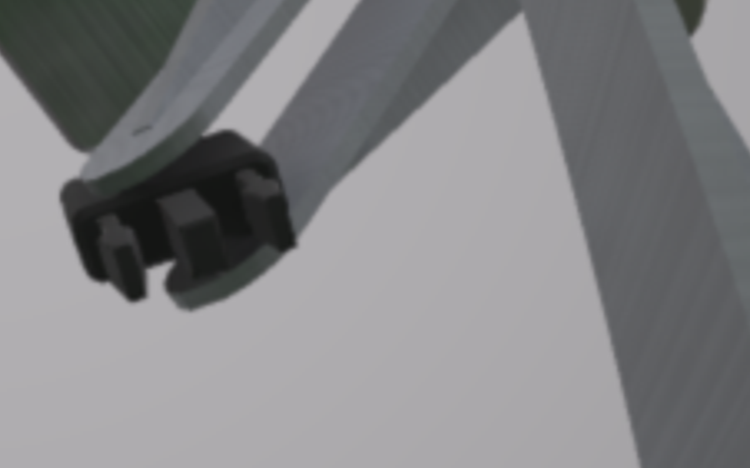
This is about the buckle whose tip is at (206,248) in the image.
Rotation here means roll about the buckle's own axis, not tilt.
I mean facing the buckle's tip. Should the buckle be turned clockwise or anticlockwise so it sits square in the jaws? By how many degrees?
19 degrees anticlockwise
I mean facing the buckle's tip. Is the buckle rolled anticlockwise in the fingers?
No
